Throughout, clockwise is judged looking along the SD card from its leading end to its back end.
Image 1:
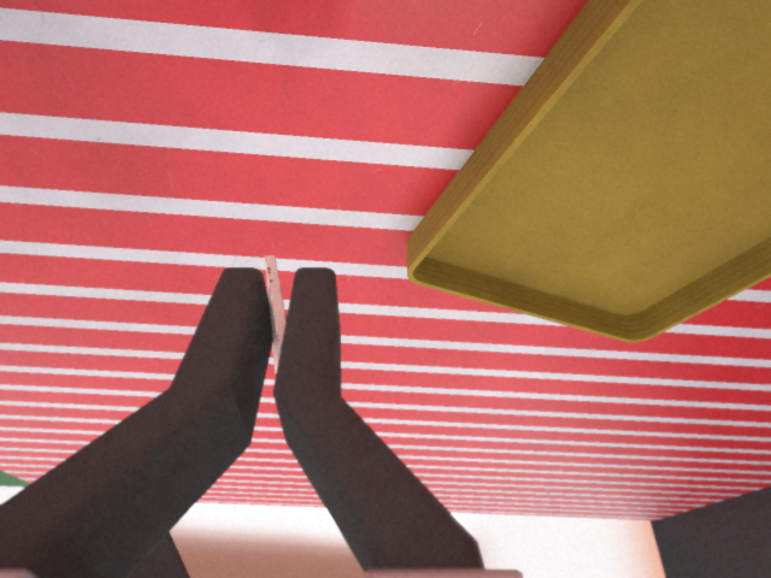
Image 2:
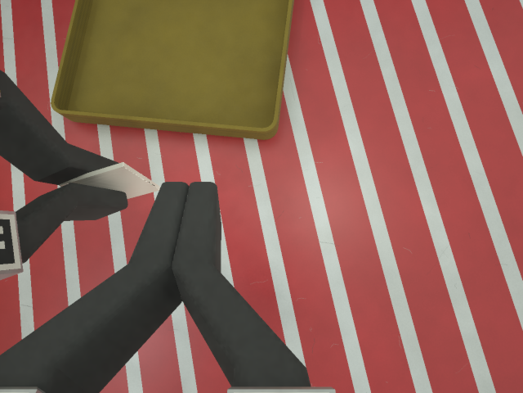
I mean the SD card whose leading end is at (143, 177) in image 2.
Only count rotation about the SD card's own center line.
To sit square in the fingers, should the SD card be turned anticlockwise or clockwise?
anticlockwise

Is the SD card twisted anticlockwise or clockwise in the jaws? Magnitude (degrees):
15.3° clockwise
